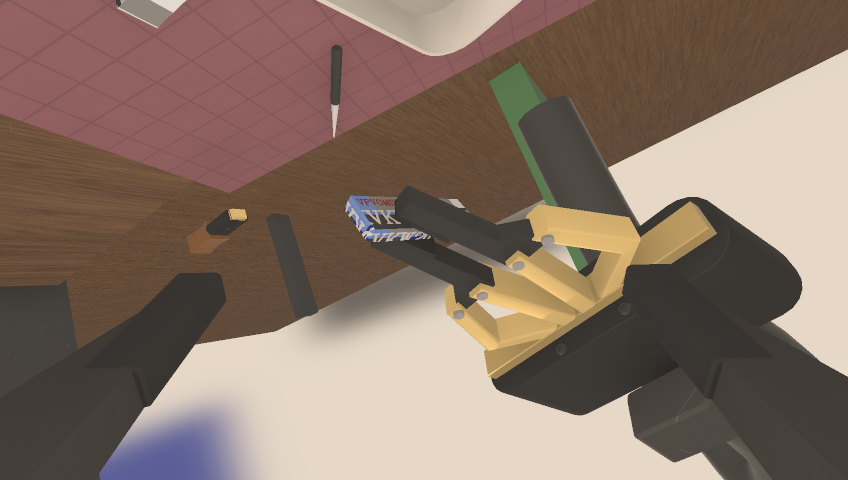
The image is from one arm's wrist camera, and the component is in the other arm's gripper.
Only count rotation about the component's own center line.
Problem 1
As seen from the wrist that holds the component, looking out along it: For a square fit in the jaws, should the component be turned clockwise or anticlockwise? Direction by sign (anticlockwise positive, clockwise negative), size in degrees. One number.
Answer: 8.6
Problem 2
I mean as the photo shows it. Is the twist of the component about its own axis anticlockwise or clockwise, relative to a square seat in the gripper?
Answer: anticlockwise
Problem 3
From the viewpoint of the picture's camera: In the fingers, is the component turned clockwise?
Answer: no
